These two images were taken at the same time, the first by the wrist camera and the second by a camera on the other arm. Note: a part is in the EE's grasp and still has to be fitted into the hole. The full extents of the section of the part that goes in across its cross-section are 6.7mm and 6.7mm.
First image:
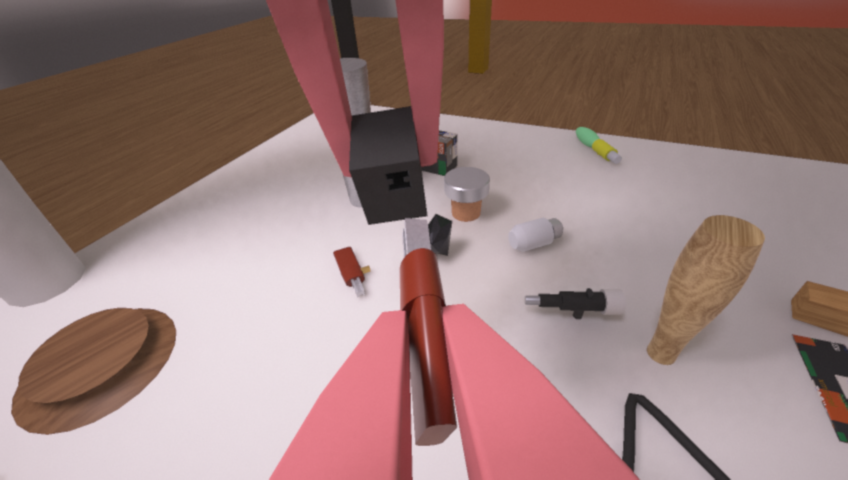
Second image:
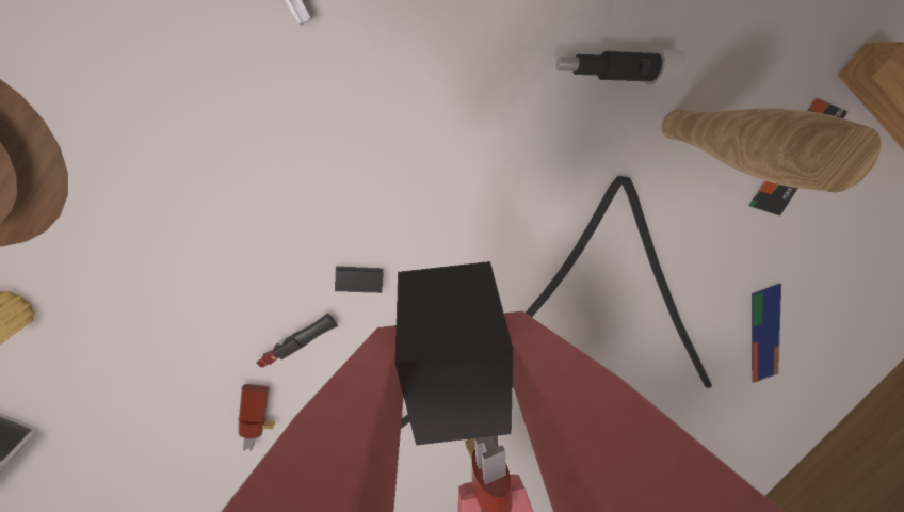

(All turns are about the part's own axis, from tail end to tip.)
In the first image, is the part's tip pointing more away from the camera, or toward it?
away
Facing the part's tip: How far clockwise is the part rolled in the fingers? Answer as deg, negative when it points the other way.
-13
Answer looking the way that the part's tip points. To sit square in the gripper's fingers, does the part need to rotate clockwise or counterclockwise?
counterclockwise
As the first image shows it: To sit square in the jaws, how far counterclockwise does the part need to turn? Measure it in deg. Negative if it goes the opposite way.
13
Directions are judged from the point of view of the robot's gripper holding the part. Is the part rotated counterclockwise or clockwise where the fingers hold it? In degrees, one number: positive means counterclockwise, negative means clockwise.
-13
